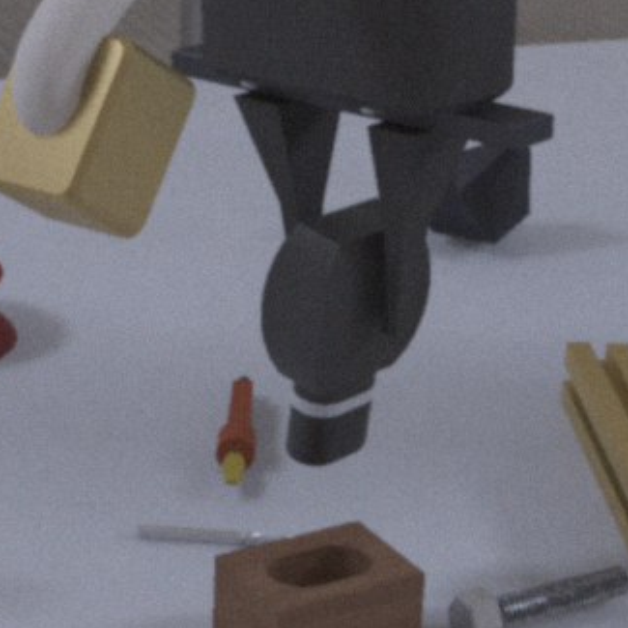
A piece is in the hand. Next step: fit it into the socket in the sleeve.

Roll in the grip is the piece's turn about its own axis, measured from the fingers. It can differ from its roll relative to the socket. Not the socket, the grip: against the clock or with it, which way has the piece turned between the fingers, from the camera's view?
with
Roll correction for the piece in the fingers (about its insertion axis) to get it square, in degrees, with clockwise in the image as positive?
-6°
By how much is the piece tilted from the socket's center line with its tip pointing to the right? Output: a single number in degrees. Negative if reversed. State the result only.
-4
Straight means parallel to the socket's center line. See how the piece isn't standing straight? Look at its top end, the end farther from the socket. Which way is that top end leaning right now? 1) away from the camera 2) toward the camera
2
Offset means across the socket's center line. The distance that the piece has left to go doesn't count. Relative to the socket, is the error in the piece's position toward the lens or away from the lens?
Away from the lens
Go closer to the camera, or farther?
Closer.
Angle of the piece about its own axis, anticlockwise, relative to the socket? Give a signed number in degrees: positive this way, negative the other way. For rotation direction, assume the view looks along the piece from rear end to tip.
15
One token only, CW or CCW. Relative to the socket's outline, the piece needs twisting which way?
CW
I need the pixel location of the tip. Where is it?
(325, 446)
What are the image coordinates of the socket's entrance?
(320, 563)
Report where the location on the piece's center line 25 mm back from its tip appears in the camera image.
(337, 359)
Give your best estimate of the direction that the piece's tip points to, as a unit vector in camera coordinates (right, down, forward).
[-0.19, 0.86, 0.47]
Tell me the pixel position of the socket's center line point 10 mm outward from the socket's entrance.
(322, 525)
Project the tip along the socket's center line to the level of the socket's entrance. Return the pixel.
(322, 501)
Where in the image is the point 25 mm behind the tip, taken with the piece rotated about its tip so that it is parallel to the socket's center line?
(330, 353)
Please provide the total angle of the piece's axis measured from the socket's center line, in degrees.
8
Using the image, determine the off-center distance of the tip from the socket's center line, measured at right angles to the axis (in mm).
32
